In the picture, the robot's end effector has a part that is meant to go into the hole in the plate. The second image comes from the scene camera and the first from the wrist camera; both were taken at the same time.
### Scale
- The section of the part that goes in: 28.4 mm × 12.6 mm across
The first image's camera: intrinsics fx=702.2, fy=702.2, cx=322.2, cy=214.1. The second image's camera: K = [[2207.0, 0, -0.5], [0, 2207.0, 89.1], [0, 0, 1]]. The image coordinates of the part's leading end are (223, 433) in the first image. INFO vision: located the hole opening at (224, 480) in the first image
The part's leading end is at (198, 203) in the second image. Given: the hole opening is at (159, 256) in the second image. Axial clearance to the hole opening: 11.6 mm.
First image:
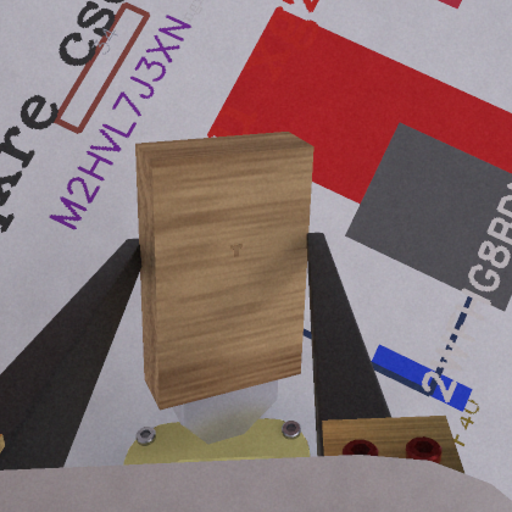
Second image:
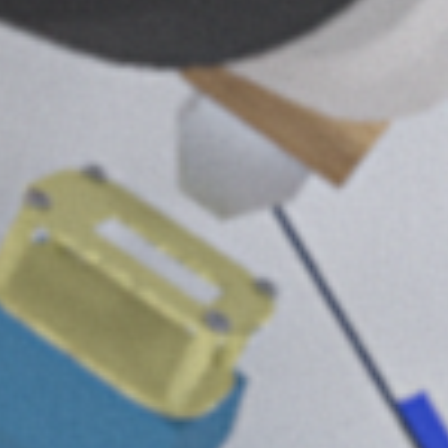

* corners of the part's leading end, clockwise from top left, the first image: (201, 433), (238, 423), (244, 433), (207, 444)
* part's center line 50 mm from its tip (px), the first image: (224, 279)
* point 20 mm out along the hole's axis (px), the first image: (218, 439)
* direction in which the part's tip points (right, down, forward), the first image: [-0.06, 0.93, 0.37]
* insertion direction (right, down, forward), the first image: [0.01, 0.79, 0.61]
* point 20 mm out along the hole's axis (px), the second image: (202, 176)
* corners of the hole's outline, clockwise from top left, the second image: (89, 225), (115, 211), (228, 287), (204, 303)
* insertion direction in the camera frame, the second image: [-0.41, 0.83, 0.36]
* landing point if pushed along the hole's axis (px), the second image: (173, 248)
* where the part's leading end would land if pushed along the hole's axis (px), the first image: (226, 457)
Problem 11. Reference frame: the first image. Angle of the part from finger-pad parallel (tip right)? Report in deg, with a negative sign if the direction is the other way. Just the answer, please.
-4.5
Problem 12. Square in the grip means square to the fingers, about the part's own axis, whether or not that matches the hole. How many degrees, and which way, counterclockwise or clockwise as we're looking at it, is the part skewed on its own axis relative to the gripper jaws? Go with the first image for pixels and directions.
25.9 degrees counterclockwise
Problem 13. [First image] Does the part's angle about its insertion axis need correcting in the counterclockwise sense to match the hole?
No.
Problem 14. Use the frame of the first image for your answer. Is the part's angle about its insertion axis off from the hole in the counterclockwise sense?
Yes.
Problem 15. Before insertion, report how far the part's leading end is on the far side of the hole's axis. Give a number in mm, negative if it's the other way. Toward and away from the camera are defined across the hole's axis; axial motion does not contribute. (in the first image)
7.4
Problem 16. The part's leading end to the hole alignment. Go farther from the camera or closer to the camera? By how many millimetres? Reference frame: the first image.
closer, 7.4 mm
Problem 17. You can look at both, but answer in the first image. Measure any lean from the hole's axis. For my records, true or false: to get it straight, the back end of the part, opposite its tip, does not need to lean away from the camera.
True
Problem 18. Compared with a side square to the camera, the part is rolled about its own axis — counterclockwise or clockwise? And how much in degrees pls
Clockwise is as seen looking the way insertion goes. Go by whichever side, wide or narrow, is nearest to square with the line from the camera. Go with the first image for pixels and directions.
counterclockwise, 21.2°
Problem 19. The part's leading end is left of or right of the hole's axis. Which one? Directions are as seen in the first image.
right
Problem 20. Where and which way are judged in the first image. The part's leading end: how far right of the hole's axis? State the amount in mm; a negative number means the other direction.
1.6
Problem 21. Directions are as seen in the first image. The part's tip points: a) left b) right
a
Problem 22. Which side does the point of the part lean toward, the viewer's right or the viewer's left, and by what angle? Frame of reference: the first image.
The viewer's left, 7.5°
